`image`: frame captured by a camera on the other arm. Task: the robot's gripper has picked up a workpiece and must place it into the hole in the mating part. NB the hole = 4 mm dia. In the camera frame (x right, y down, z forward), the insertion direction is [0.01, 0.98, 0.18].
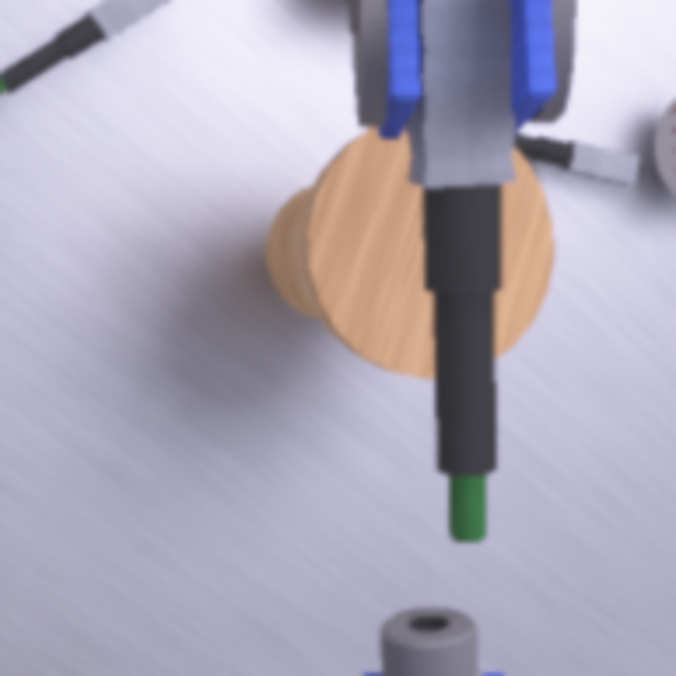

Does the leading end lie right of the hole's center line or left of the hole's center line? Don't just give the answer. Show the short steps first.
Leading end at (468, 537), hole at (428, 623)
Gap along the axis ≈ 8.2 mm
Pushed straight in, it lands at (469, 621)
Its miss has a component of 41.1 px right
Scale that way ≈ 10.67 px/mm
Offset = 41.1 / 10.67 = 3.9 mm
Answer: right

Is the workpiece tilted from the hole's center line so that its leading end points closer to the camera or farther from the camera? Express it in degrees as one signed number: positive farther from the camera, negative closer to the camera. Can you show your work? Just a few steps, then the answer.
If it were straight, the workpiece would be seen about 71° from end-on
It's seen about 71° from end-on
Its tail end leans 71 - 71 = 0°
Answer: 0
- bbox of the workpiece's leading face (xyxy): [449, 531, 487, 543]
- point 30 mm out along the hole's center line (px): (421, 309)
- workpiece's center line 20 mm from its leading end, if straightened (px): (464, 326)
